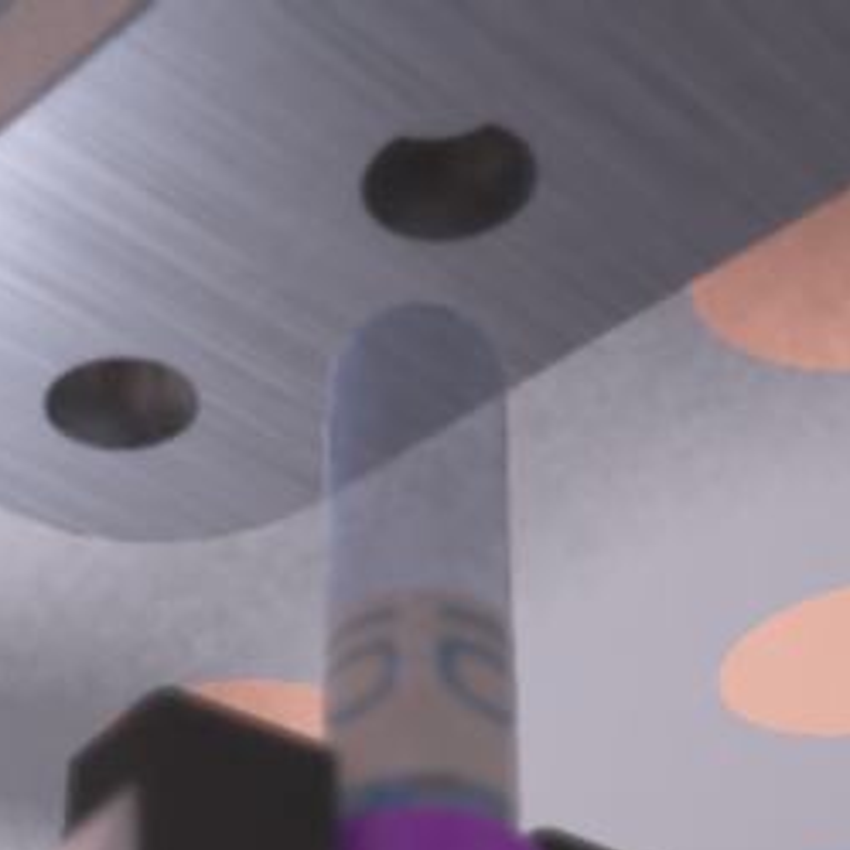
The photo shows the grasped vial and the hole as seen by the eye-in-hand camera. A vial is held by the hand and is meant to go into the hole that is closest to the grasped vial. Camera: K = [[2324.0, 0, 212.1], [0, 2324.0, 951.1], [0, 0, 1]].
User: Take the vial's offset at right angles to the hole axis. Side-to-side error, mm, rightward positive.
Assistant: -2 mm

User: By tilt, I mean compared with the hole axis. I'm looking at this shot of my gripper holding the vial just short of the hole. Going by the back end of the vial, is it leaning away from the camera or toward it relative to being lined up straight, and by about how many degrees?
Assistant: Toward the camera, 4°

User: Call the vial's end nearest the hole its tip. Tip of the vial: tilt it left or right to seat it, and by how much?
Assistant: Left by 3°

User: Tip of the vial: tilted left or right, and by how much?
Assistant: Right by 3°

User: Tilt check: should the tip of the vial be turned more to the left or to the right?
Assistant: left

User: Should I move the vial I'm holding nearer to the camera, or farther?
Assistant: I should move it farther.

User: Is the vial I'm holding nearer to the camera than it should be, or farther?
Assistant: It's nearer than it should be.

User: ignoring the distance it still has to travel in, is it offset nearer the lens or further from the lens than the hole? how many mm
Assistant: nearer the lens, 3 mm
